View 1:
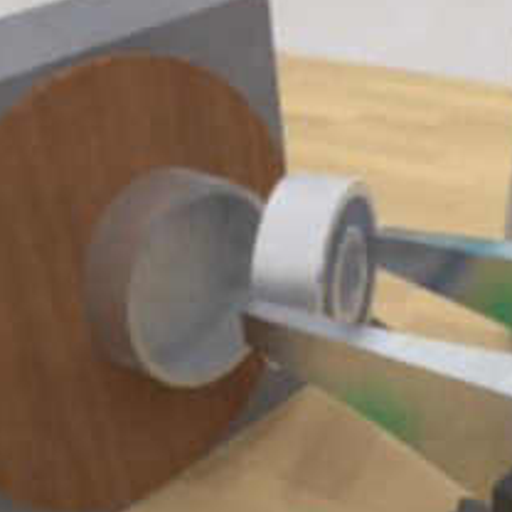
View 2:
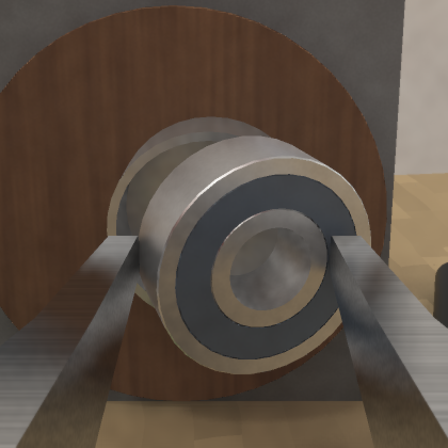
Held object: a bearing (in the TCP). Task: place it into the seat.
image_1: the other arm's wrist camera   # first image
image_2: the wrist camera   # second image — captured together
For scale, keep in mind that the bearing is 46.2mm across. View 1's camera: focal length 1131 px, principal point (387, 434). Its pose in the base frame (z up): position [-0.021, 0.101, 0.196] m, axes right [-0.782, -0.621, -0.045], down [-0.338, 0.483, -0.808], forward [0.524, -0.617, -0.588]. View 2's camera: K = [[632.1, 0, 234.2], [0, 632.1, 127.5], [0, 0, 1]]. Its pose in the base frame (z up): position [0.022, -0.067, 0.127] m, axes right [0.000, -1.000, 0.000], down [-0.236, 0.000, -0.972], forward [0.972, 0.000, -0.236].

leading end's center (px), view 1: (288, 271)
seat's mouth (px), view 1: (209, 287)
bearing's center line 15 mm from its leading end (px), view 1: (349, 278)
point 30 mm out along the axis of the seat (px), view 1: (300, 322)
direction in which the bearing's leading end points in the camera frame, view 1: [-0.96, -0.15, 0.24]
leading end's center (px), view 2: (241, 238)
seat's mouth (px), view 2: (209, 231)
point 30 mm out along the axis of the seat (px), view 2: (203, 289)
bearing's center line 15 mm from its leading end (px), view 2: (270, 268)
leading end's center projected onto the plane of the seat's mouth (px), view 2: (240, 205)
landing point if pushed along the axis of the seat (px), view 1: (228, 249)
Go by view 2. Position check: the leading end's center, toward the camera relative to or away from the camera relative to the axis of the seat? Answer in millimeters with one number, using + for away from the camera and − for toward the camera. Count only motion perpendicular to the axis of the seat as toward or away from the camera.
-7
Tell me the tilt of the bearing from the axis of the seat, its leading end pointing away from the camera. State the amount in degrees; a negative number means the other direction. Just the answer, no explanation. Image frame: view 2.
0
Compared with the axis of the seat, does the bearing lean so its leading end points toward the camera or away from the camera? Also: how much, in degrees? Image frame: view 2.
0 degrees
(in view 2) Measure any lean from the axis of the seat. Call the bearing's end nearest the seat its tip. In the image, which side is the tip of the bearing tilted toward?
Left
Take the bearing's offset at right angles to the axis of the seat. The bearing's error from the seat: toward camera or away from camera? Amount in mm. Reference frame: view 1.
Away from camera, 2 mm.
